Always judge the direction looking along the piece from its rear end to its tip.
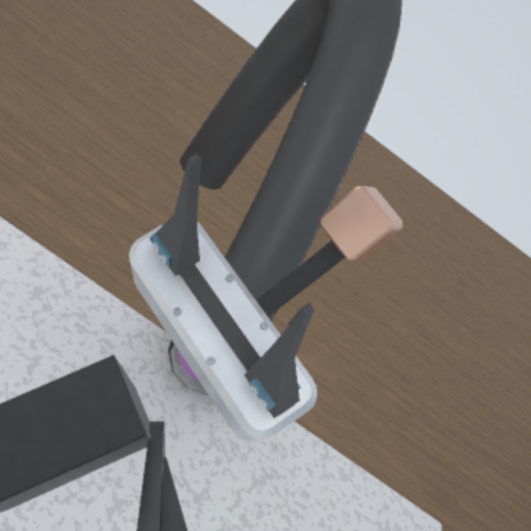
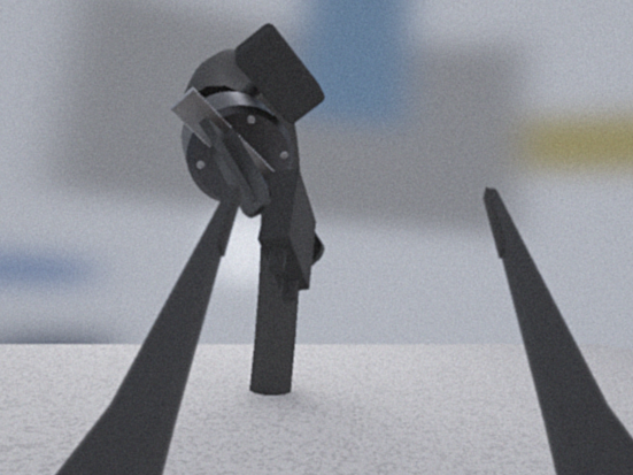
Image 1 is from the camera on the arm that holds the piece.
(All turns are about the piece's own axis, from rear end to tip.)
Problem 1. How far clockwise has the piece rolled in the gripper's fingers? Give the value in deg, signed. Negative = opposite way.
-24
